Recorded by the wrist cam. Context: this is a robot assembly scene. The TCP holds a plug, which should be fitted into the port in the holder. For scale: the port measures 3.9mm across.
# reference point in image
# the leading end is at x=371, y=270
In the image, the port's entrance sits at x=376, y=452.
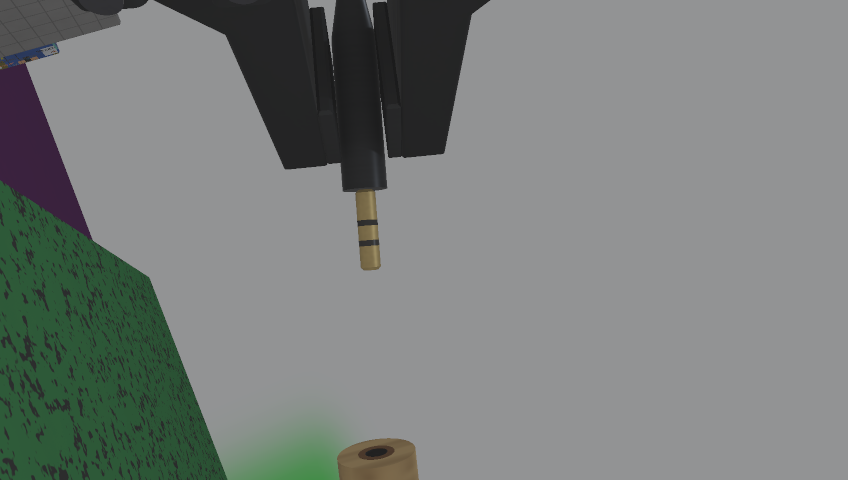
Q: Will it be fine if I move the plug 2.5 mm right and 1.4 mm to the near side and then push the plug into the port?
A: No. That move goes the wrong way. Tilt the plug's back end 3.9 deg to the near side, pivoting on its leading end. Shift the plug 2.5 mm left and 1.4 mm to the near side. Then guide it straight in.

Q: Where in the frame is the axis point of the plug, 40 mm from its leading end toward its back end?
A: x=353, y=41

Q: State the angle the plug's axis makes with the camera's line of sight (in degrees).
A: 88.3 deg

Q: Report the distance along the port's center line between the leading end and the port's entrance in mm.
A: 31.6 mm

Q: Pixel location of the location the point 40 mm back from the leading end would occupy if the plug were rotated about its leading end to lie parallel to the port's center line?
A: x=345, y=37

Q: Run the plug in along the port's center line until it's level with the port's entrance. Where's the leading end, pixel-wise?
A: x=390, y=447
